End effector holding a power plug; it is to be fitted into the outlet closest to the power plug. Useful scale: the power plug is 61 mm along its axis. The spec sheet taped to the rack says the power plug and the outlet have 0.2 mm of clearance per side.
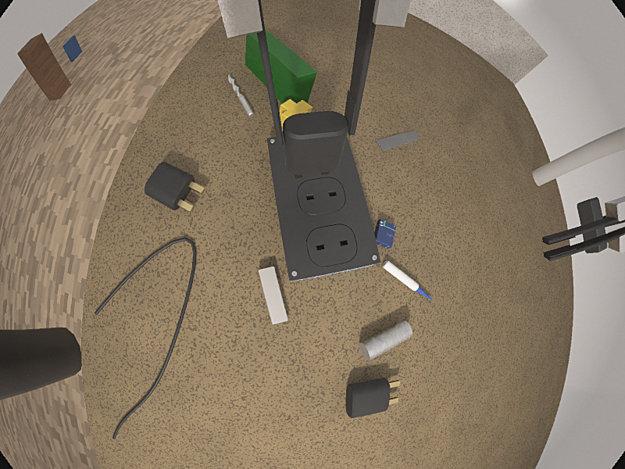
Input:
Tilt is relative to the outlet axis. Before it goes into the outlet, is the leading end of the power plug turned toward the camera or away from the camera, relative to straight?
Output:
toward
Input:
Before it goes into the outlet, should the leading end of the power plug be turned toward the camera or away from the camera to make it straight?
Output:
away
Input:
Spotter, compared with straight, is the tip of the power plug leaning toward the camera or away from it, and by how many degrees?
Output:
Toward the camera, 6°
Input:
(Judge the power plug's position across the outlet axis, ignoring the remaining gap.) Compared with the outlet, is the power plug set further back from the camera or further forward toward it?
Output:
Further back
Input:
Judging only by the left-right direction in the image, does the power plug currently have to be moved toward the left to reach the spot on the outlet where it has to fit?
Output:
No
